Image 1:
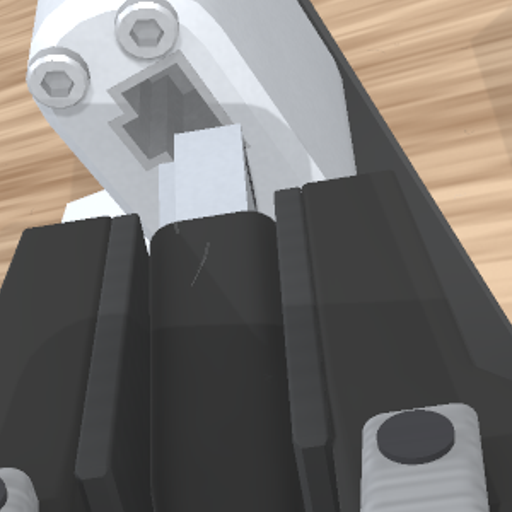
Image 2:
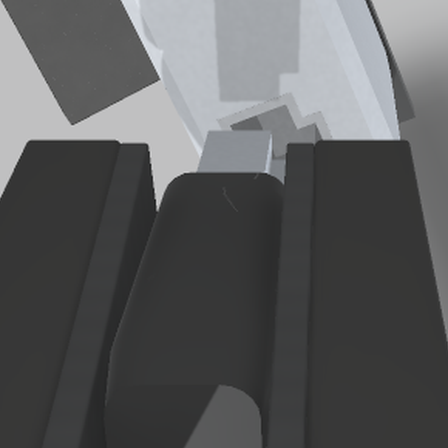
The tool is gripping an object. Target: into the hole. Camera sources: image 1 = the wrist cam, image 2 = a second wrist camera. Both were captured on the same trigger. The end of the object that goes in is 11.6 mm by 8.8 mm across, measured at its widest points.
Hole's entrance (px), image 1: [179, 119]
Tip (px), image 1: [217, 173]
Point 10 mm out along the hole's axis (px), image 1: [179, 176]
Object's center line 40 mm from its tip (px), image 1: [236, 490]
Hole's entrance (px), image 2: [278, 158]
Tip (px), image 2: [242, 180]
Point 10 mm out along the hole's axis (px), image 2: [275, 198]
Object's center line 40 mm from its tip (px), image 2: [200, 394]
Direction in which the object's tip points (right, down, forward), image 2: [0.00, -0.43, 0.90]
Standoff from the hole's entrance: 8.4 mm
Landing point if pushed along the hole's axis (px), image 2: [246, 147]
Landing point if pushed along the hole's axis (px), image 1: [215, 125]
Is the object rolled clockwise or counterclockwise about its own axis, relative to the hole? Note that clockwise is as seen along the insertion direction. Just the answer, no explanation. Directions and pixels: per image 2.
Clockwise
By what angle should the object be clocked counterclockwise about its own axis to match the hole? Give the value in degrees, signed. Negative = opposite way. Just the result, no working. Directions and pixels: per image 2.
21.6
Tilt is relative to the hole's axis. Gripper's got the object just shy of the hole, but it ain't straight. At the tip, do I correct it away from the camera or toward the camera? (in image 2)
Toward
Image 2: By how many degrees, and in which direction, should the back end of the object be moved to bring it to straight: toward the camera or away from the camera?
2.0°, away from the camera
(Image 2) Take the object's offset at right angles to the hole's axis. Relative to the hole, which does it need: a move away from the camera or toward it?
away
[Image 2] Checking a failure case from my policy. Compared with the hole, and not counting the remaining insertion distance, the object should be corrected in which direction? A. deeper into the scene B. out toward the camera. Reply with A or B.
A
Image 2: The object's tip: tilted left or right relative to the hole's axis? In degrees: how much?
Right, 1.2 degrees
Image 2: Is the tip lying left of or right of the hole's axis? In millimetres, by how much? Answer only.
Left, 3.7 mm
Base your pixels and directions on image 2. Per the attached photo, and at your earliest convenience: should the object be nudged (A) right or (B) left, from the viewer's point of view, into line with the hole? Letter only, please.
A
